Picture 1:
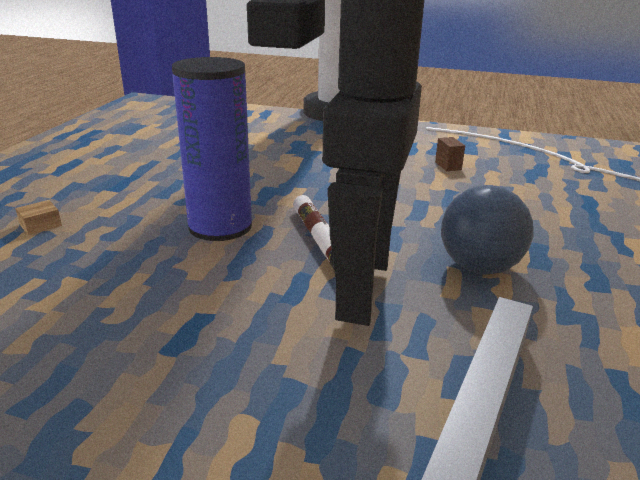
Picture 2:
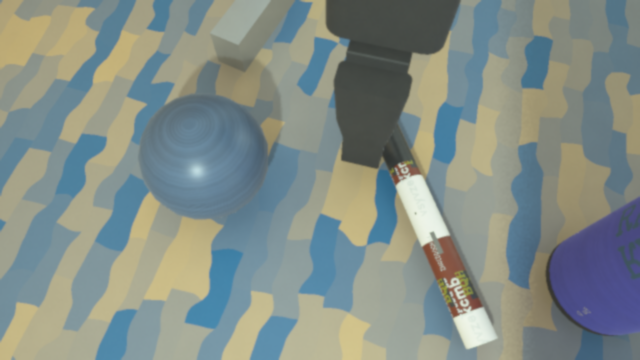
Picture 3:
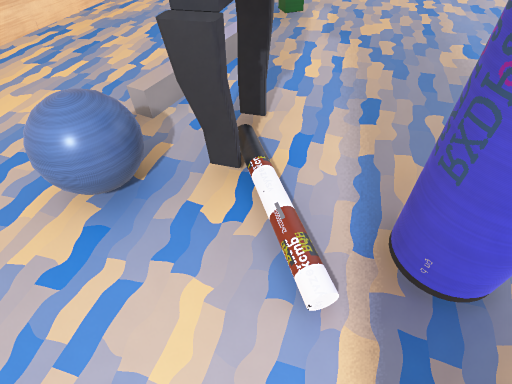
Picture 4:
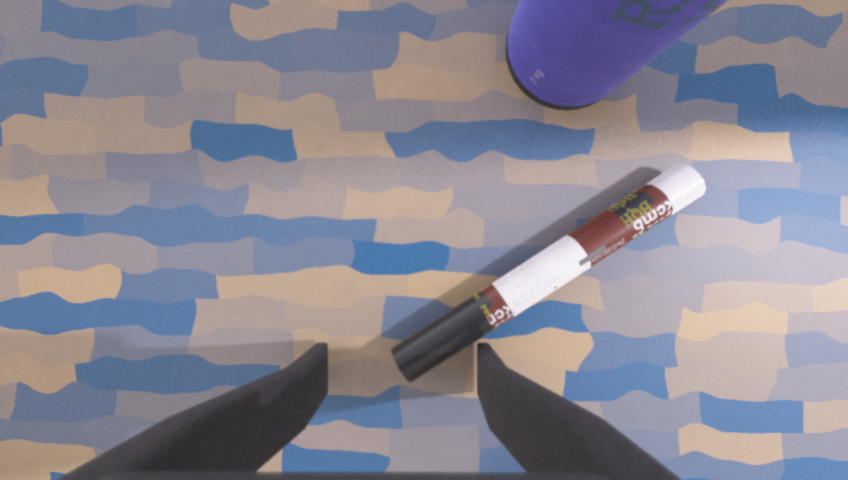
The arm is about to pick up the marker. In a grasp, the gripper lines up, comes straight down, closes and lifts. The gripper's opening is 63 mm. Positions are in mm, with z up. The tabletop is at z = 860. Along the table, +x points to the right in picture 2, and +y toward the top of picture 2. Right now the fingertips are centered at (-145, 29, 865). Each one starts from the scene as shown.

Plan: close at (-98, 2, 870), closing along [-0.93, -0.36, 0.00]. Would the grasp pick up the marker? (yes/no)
no

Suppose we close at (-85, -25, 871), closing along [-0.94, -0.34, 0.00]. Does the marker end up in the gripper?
No.

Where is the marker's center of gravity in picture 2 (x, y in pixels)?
(423, 214)

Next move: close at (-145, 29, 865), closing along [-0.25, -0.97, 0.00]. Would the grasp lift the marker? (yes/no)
no

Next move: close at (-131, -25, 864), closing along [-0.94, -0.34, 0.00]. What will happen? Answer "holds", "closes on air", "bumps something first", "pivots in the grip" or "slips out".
holds

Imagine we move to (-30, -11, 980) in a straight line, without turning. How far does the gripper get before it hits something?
About 4 mm

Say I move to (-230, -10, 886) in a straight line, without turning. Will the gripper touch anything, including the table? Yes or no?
Yes

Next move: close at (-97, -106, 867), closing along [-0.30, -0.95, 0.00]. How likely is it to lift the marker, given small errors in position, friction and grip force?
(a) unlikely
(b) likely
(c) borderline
a

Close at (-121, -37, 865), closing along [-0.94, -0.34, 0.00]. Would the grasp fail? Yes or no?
No

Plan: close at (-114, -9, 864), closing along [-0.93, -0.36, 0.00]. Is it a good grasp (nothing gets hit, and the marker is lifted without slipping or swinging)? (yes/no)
yes

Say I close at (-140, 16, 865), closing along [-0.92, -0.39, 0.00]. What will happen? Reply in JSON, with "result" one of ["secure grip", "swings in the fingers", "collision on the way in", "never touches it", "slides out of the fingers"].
{"result": "secure grip"}

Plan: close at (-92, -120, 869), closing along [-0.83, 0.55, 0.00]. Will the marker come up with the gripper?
No.

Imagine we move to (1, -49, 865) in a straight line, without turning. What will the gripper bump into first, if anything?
The marker
